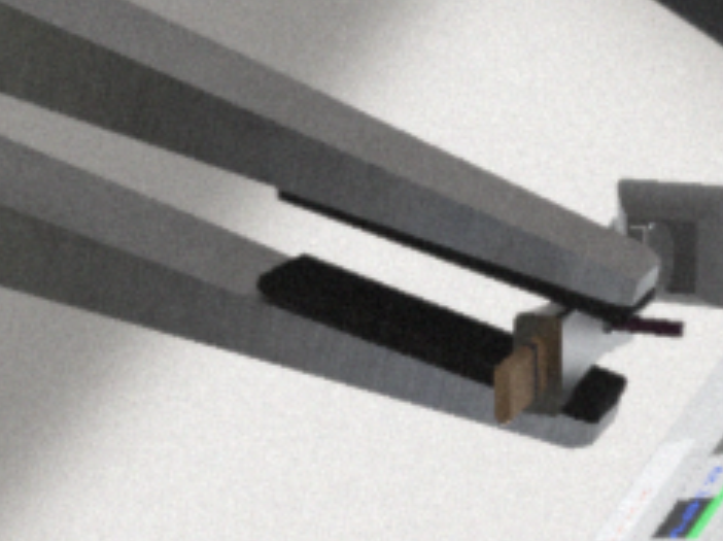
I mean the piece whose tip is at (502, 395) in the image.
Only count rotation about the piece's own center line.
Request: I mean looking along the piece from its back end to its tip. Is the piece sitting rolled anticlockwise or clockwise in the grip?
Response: Clockwise
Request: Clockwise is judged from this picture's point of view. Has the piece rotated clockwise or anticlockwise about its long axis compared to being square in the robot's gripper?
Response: Anticlockwise
